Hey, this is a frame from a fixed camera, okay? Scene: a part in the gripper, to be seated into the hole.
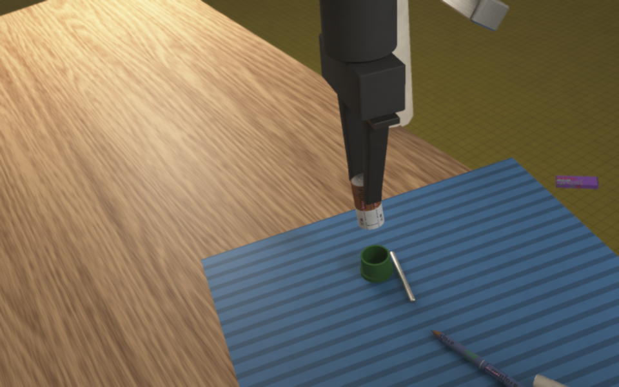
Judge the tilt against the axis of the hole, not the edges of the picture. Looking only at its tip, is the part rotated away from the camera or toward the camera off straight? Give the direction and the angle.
Toward the camera, 7°
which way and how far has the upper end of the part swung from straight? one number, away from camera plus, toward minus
+7°
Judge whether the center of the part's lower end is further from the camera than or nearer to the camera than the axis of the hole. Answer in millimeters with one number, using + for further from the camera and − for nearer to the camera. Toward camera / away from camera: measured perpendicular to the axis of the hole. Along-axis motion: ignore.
1.6
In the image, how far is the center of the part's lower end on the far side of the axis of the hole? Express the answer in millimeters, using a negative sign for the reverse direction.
1.6
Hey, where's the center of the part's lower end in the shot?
(371, 222)
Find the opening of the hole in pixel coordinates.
(375, 254)
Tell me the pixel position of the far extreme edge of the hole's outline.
(374, 246)
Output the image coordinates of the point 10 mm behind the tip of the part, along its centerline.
(369, 213)
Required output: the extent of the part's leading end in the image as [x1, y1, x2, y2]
[358, 214, 384, 229]
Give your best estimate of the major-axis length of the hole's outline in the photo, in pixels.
26
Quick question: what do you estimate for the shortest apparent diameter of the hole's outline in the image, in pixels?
18
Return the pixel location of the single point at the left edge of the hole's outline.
(362, 256)
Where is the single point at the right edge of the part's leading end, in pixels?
(384, 220)
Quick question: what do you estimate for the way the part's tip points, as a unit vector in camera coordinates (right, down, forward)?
[0.19, 0.83, 0.52]
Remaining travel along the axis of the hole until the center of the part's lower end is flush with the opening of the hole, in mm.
43.7 mm
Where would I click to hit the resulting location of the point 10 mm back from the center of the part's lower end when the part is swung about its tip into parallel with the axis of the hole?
(370, 214)
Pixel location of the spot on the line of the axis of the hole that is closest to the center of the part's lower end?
(371, 223)
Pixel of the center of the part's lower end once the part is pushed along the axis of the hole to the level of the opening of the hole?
(374, 253)
